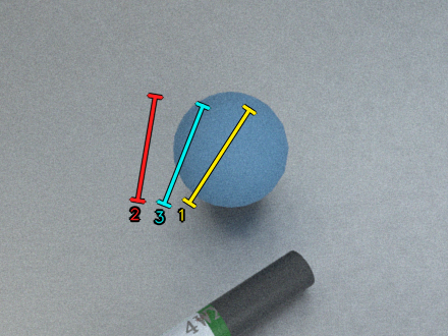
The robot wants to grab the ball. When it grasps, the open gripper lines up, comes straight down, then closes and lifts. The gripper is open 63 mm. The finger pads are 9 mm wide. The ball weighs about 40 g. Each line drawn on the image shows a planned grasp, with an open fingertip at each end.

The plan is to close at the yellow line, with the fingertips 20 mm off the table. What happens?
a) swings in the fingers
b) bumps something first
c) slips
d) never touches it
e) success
e
